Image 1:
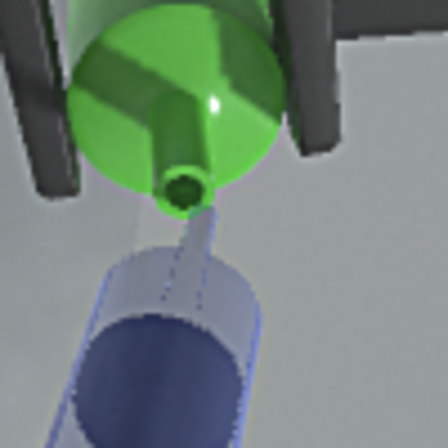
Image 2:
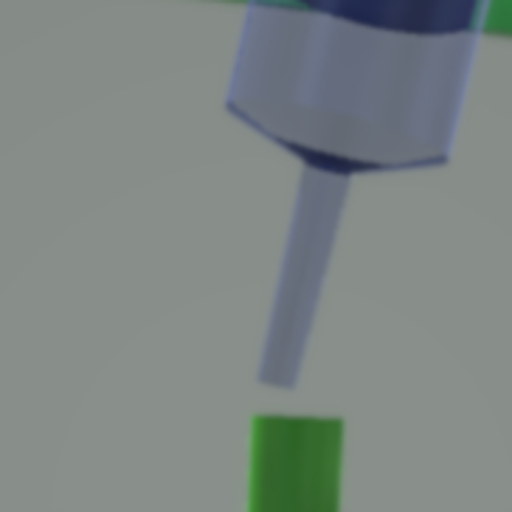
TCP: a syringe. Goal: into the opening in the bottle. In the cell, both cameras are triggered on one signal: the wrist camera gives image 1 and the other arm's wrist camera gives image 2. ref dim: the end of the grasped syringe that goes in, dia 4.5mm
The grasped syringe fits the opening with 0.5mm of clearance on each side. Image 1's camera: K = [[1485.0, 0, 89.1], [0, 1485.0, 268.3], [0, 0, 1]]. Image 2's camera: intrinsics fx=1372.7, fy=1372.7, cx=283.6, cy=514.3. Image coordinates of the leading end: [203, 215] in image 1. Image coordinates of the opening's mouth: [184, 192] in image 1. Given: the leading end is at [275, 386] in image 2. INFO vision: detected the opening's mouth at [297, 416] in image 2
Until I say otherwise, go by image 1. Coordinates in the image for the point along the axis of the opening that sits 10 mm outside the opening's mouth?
[188, 233]
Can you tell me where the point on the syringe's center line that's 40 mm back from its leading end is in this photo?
[155, 403]
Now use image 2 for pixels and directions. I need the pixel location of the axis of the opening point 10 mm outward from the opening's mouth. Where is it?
[302, 305]
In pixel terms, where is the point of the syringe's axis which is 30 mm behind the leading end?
[354, 60]
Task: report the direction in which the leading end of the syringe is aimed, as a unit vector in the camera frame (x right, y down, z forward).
[-0.24, 0.97, 0.10]
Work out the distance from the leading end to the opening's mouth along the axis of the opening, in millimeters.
3 mm
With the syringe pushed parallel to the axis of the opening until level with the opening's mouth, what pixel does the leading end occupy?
[274, 415]
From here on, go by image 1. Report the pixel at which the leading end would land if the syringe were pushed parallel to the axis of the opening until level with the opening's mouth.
[202, 204]
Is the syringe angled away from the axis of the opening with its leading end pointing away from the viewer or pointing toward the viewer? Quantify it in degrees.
away, 2 degrees
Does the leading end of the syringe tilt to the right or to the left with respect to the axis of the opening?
right
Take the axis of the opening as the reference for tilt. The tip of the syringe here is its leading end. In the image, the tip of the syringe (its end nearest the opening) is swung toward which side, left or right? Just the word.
right
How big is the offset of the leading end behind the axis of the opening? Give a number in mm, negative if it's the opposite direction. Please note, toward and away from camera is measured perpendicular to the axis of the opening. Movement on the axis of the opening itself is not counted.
2
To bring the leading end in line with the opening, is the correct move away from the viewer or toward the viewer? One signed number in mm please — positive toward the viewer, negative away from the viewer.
2
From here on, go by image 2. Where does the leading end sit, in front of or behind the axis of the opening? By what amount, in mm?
behind, 2 mm
